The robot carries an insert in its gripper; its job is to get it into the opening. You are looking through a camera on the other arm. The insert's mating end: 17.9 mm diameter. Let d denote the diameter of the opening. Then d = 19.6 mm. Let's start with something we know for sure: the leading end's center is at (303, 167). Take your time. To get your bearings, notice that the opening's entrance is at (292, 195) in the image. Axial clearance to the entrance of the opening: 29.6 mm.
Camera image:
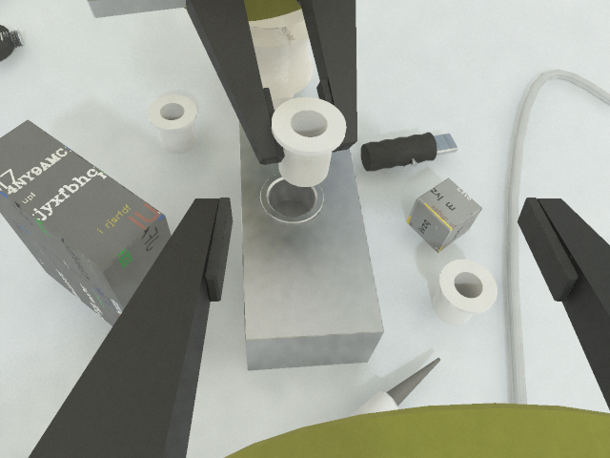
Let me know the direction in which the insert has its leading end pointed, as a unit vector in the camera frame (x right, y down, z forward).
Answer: [-0.08, 0.55, 0.83]
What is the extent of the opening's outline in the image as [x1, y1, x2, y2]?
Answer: [268, 177, 315, 215]
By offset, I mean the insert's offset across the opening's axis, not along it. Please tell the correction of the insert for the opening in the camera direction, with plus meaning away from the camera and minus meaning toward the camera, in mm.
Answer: +8.6 mm
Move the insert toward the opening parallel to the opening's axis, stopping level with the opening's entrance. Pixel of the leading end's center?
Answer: (298, 213)
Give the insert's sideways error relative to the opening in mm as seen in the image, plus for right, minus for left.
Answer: +3.5 mm
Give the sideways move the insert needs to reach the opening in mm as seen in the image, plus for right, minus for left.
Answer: -3.5 mm
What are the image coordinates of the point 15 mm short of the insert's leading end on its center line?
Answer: (307, 138)
